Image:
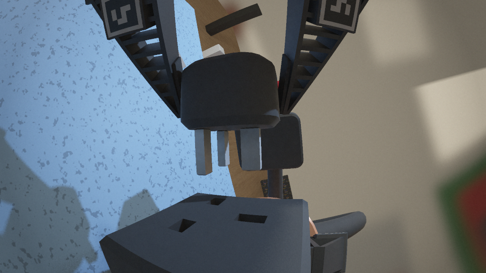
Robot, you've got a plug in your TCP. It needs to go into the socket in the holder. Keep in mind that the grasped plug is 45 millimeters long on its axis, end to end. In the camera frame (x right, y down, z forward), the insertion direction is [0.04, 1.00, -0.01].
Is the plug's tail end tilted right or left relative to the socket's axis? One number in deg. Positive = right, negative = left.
-0.1

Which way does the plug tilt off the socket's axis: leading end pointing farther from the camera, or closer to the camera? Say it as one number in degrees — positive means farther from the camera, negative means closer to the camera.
0.0

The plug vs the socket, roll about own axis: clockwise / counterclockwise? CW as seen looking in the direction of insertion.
Counterclockwise

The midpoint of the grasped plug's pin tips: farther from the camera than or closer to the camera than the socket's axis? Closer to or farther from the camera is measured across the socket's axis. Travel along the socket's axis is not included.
Farther

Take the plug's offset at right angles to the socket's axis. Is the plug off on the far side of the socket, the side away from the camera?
Yes

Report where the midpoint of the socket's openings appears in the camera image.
(227,215)

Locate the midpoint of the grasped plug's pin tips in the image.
(235,169)

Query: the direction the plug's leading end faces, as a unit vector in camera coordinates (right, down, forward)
[0.04, 1.00, -0.01]

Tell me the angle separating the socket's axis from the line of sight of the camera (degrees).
65.1 degrees

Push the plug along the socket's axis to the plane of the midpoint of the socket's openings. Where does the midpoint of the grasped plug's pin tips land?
(236,191)
